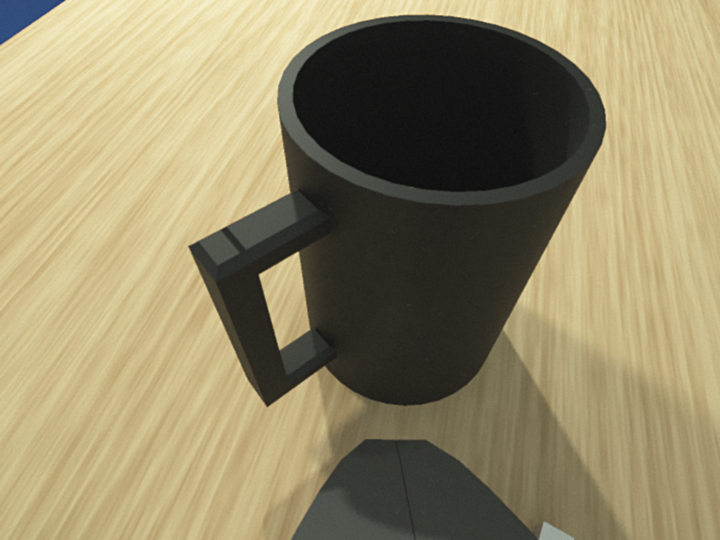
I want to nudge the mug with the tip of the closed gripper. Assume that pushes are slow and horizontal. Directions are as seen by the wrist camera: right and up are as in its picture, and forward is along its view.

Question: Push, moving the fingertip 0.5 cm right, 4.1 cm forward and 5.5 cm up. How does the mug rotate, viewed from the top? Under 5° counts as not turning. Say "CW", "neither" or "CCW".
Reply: neither
